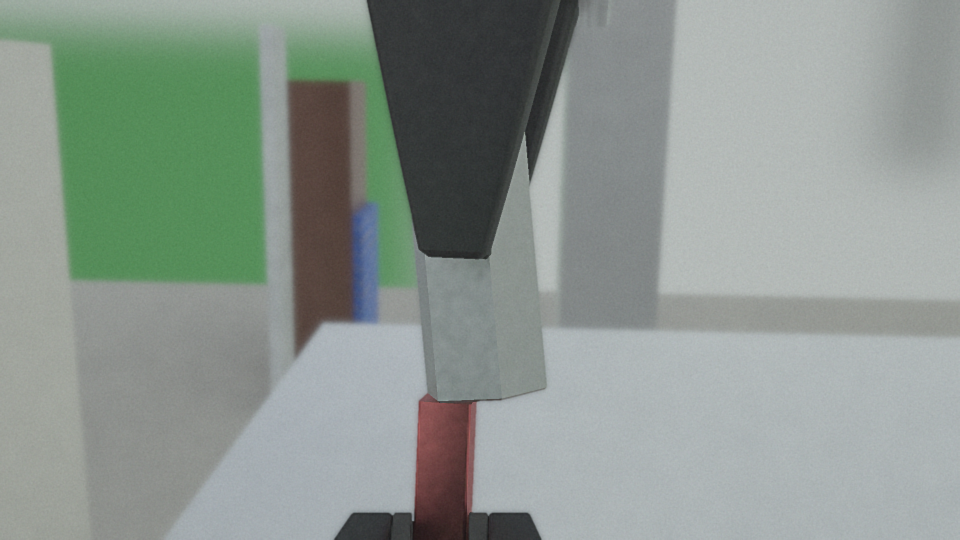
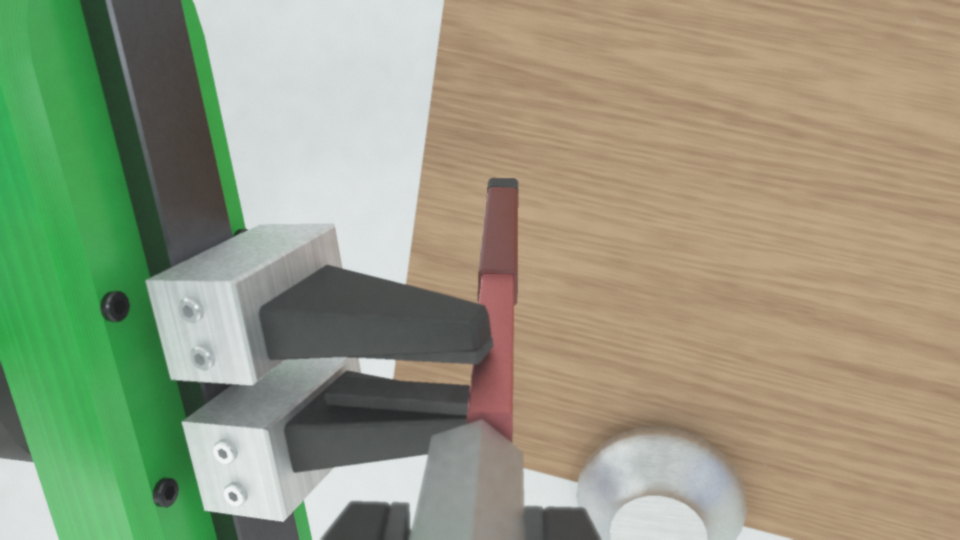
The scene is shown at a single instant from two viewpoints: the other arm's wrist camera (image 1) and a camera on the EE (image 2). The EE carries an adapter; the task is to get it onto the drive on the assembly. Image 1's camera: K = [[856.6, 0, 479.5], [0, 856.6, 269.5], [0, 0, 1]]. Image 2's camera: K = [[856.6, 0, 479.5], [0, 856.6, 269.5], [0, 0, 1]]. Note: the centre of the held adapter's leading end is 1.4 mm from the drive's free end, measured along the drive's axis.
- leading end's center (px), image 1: (486, 392)
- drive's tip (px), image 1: (448, 398)
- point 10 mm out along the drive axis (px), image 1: (452, 315)
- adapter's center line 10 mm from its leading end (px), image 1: (478, 307)
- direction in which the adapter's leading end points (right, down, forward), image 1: [0.09, 1.00, 0.01]
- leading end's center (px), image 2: (473, 467)
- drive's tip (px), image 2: (489, 432)
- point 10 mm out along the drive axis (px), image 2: (487, 474)
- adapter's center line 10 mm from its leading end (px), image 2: (469, 502)
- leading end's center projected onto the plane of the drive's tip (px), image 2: (473, 461)
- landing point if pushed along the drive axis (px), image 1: (485, 404)
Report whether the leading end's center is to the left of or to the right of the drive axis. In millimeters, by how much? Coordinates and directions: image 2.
2.0 mm left
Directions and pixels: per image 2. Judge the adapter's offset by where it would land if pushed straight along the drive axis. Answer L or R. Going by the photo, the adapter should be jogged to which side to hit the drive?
R
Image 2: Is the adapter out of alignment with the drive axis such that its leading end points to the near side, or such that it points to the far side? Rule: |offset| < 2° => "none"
far side
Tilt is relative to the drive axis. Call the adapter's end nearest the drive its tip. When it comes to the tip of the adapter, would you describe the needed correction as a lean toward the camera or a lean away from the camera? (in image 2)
Toward
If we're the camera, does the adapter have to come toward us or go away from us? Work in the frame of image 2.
toward us
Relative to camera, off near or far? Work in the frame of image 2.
Far
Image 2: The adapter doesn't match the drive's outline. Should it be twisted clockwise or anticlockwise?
clockwise
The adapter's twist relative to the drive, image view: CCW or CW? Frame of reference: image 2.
CCW
